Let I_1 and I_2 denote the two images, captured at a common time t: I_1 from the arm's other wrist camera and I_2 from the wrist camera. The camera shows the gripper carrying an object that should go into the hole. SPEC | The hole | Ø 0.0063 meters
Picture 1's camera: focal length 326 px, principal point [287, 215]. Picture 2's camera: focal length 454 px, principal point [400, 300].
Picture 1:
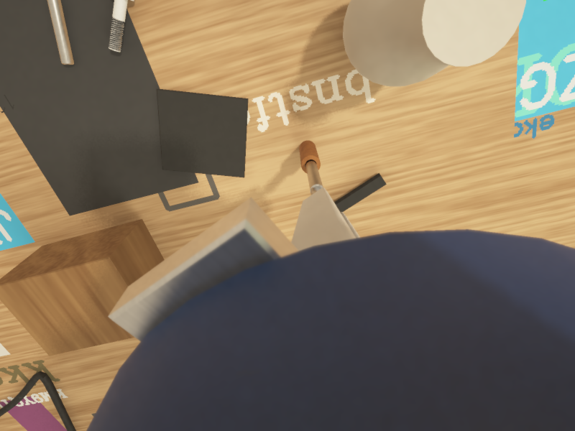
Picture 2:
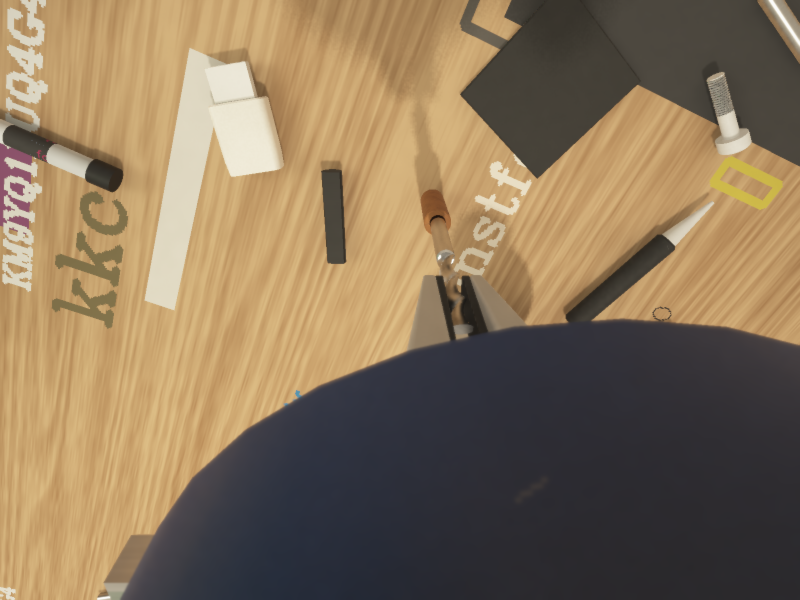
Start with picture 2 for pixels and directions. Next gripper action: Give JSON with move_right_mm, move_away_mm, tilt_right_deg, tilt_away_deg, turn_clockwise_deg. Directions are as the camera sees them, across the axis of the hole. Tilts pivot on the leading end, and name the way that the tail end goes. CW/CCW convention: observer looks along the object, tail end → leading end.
{"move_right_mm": 0.0, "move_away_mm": -0.1, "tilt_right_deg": 0, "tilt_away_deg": 0, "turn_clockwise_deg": 0}
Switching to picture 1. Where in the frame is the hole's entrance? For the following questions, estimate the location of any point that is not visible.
[310, 165]
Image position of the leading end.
[311, 166]
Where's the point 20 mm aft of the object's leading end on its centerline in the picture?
[314, 179]
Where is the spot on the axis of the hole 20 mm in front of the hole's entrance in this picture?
[313, 178]
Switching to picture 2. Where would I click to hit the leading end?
[438, 224]
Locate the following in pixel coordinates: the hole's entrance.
[437, 222]
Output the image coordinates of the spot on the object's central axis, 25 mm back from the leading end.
[443, 248]
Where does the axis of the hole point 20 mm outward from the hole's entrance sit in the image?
[441, 240]
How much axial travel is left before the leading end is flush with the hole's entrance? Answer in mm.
1.9 mm
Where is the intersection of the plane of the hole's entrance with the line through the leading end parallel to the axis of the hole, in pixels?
[437, 223]
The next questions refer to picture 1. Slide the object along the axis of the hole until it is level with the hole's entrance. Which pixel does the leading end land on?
[311, 165]
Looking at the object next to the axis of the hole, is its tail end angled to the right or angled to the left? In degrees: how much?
Right, 1°
